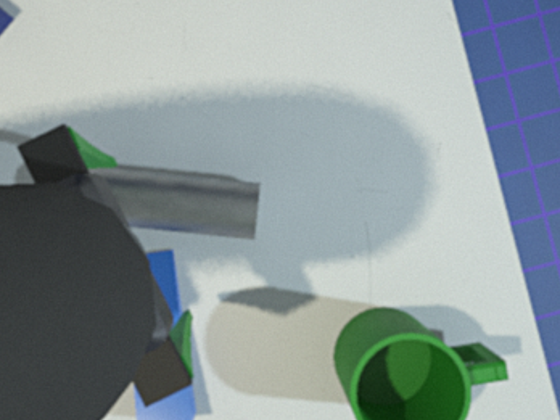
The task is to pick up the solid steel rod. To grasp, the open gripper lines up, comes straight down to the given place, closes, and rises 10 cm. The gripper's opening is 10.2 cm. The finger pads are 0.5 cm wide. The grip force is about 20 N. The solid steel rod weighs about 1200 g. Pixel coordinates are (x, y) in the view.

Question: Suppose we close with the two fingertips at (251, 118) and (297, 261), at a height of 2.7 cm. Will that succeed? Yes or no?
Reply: No
